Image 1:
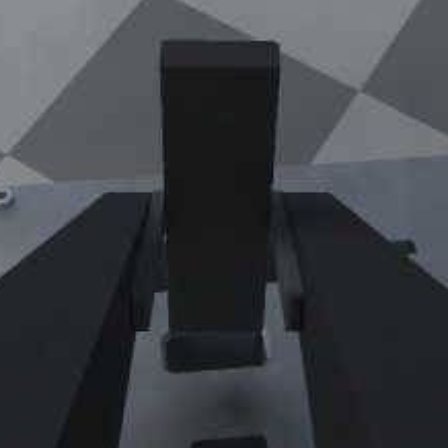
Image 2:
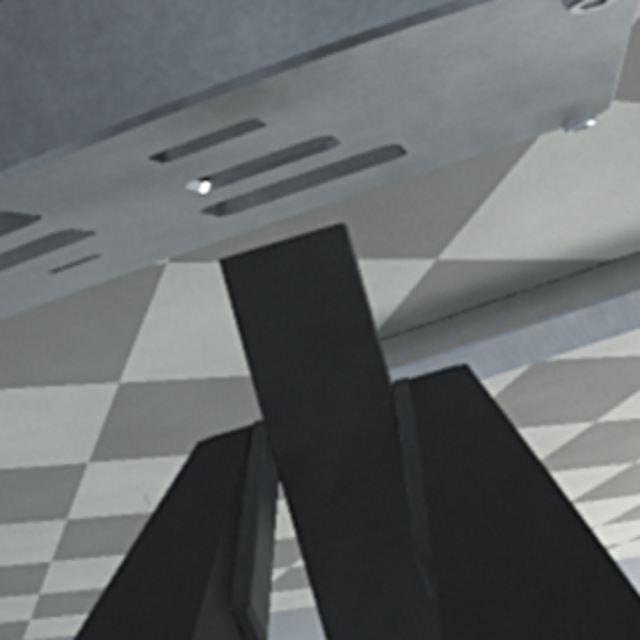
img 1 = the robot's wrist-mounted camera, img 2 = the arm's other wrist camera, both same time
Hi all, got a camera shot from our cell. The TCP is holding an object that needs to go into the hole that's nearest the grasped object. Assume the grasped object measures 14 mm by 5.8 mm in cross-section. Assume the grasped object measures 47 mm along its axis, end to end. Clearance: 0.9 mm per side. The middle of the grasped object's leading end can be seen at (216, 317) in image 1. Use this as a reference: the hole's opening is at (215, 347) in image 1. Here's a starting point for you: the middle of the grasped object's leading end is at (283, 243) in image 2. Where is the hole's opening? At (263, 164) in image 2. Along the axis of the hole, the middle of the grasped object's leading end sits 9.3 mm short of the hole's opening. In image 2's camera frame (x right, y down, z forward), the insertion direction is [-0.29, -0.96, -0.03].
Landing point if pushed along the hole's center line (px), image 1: (216, 358)
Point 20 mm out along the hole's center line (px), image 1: (214, 256)
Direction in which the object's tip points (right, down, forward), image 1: [-0.01, 0.76, 0.65]
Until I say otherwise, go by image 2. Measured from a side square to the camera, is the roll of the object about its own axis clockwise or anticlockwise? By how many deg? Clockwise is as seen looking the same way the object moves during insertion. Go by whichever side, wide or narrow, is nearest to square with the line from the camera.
Anticlockwise, 7°
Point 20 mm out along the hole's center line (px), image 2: (316, 337)
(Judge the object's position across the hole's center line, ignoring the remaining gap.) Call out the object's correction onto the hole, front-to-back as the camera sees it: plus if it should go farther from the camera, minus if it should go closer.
+2.1 mm
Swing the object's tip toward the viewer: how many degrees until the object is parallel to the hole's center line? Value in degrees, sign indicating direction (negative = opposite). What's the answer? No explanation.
1
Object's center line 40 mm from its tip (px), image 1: (219, 99)
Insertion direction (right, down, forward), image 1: [0.01, 0.78, 0.63]
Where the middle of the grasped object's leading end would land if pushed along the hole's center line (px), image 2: (259, 161)
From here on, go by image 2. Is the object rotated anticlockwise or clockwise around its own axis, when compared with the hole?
Clockwise
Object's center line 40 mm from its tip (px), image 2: (383, 599)
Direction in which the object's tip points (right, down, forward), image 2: [-0.27, -0.96, -0.01]
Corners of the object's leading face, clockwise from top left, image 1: (170, 303), (262, 303), (263, 332), (168, 332)
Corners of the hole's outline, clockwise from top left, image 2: (187, 184), (322, 136), (337, 145), (209, 190)
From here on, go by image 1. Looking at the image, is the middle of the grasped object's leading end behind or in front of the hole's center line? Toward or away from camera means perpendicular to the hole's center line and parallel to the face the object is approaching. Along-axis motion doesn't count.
In front
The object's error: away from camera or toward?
Toward the camera.
